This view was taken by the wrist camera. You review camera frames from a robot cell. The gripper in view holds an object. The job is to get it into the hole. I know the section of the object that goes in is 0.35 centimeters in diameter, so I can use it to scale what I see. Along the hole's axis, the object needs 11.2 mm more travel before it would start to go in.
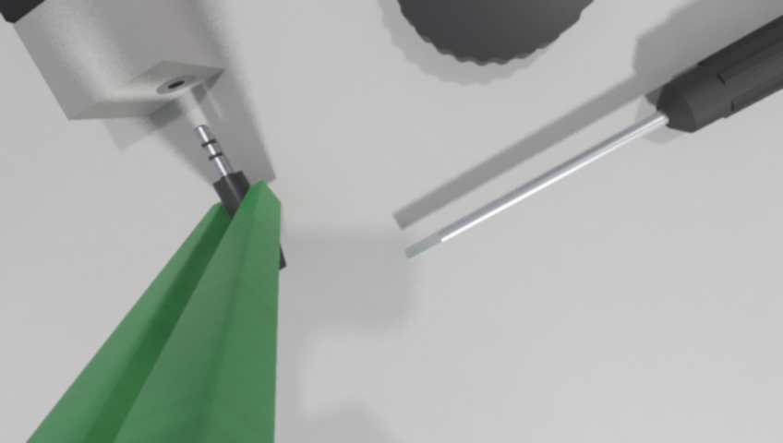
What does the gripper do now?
It's lined up and straight, so push it straight in.
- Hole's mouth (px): x=176, y=84
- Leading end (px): x=199, y=126
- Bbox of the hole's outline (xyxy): [167, 80, 184, 88]
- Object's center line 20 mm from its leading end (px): x=238, y=198
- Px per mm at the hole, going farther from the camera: 1.3
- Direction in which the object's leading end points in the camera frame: [-0.44, -0.89, -0.15]
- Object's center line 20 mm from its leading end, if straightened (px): x=238, y=198
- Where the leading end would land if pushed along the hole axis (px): x=176, y=84
